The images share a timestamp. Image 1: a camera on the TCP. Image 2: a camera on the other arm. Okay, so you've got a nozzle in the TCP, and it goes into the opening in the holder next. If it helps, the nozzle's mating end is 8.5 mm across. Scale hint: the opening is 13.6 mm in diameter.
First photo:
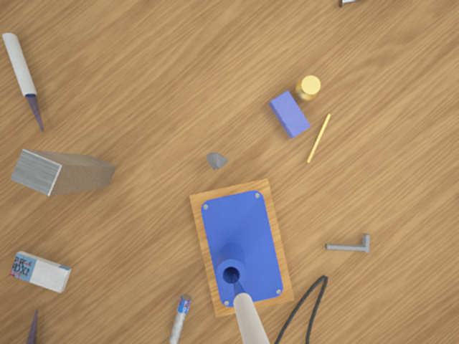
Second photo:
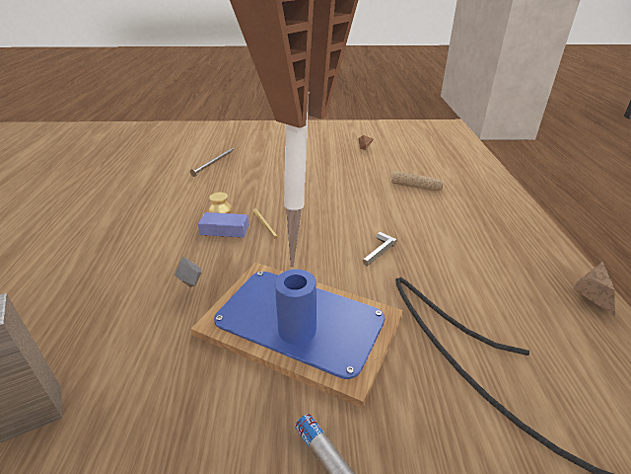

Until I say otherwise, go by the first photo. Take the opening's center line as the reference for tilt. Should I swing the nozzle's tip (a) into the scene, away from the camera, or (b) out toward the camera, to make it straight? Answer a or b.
b

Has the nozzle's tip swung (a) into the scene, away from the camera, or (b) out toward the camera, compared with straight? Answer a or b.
a

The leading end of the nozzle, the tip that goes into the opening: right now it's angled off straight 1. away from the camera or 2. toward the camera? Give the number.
1

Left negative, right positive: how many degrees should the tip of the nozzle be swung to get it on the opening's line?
8°

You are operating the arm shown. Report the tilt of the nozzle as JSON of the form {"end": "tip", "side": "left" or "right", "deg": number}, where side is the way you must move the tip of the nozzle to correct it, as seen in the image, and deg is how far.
{"end": "tip", "side": "right", "deg": 8}

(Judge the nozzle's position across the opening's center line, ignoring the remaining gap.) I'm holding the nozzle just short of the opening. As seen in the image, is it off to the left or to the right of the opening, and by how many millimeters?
To the right, 1.9 mm

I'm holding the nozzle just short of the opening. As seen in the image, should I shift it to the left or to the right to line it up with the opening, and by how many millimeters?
To the left, 1.9 mm

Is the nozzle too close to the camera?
Yes.

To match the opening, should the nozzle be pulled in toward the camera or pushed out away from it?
Pushed out

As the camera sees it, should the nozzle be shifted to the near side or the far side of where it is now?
the far side
